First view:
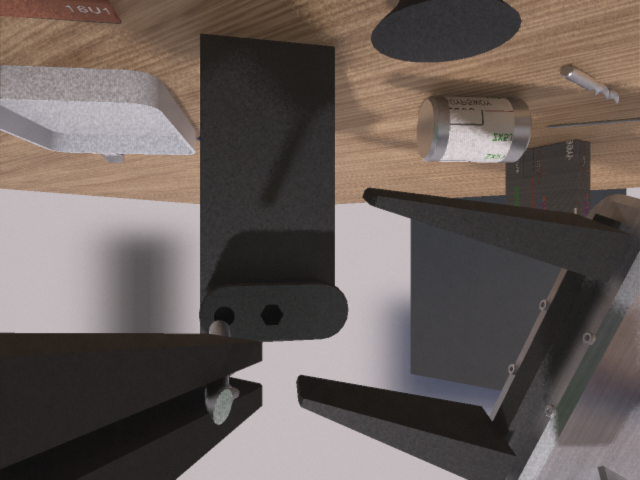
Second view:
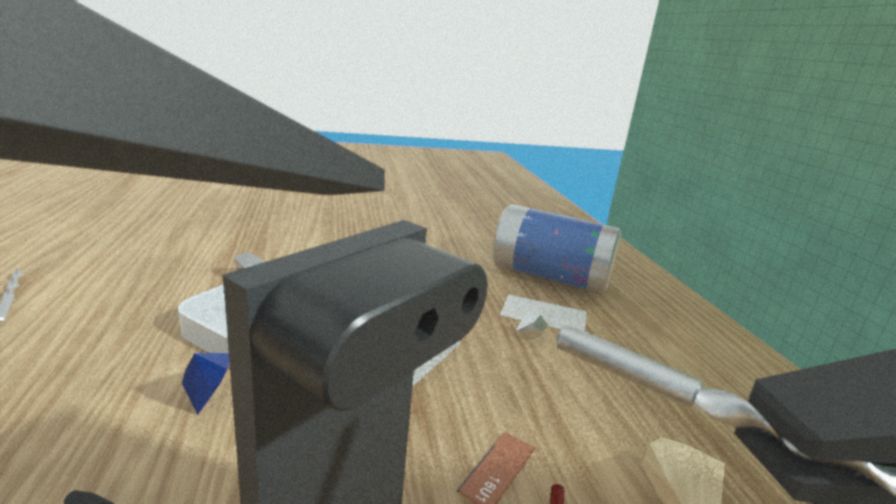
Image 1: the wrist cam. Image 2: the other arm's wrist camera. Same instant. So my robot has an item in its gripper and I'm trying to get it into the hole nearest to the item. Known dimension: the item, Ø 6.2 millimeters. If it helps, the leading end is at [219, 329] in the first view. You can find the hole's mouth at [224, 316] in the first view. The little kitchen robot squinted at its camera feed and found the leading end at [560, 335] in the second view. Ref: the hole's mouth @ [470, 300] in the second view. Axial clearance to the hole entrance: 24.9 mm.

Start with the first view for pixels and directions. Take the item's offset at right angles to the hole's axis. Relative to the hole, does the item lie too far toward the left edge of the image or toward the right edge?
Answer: It lies too far toward the left edge.
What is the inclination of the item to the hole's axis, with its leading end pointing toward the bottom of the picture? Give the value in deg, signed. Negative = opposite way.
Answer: 0
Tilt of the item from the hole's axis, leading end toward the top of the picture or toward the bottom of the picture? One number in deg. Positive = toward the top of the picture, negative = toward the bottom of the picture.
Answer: 0
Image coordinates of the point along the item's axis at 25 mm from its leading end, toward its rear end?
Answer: [220, 347]
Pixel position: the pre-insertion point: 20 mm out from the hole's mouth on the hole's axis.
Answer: [225, 326]
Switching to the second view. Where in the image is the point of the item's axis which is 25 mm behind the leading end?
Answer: [669, 382]
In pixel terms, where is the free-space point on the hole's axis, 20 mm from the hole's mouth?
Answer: [538, 330]
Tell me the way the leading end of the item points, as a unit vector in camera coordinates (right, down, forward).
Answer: [-0.79, -0.31, 0.53]
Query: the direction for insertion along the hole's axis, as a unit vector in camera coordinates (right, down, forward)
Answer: [-0.79, -0.31, 0.53]
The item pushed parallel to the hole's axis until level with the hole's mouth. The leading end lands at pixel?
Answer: [474, 298]
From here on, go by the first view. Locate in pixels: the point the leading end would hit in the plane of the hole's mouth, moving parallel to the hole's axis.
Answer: [218, 316]
